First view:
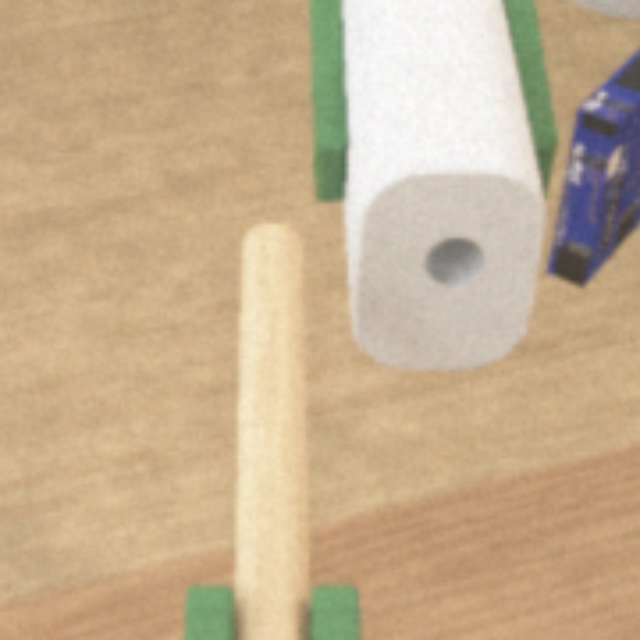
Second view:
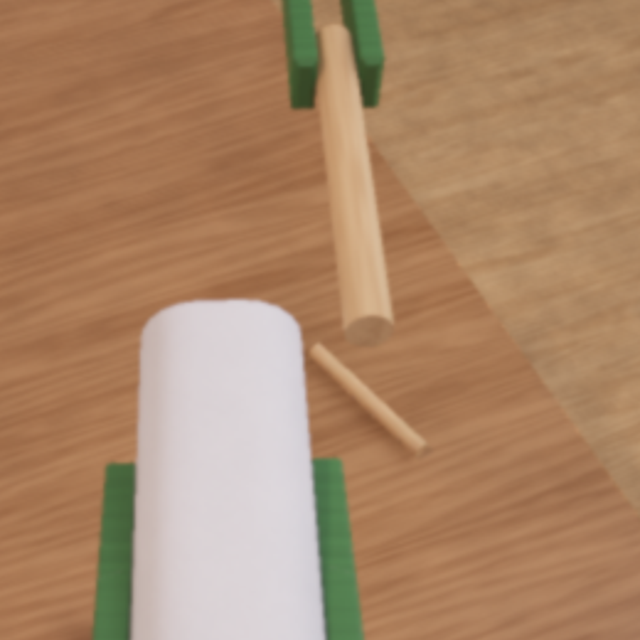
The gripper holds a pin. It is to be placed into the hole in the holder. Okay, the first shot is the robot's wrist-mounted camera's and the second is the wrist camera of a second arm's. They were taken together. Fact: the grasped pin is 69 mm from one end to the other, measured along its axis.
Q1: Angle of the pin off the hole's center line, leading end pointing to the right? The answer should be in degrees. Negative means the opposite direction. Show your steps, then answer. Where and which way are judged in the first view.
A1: Leading end at x=271, y=247
50 mm back along its center line: x=272, y=558
If it were straight, that would be at x=272, y=558
The difference has a component of 0.0 px to the right
At about 10.17 px/mm, that's 0.0 / 10.17 = 0.0 mm
Its rear end leans asin(0.0 / 50) = 0° that way
Answer: 0

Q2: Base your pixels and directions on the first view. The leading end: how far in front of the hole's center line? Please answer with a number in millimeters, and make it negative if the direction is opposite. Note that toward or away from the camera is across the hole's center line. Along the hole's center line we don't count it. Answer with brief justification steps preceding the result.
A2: The first view: leading end at x=271, y=247, hole at x=455, y=262
The second view: leading end at x=369, y=331, hole at x=214, y=360
Let g be the gap along the axis, d the offset away from the first view's camera, and s the offset to the right in the first view
s ≈ -22.1 mm
In the first view it looks -5.2 mm out along the axis: 0.62 g + 0.78 d + 0.07 s = -5.2
In the second view it looks 3.8 mm out along the axis: 0.78 g - 0.62 d + 0.06 s = 3.8
Solving: g = 1.7 mm, d = -6.1 mm
Answer: 6.1
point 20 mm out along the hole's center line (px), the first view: x=469, y=370
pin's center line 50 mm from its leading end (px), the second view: x=340, y=109
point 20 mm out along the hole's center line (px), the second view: x=213, y=262
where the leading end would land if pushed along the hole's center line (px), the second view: x=370, y=341
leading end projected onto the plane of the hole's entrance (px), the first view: x=271, y=238
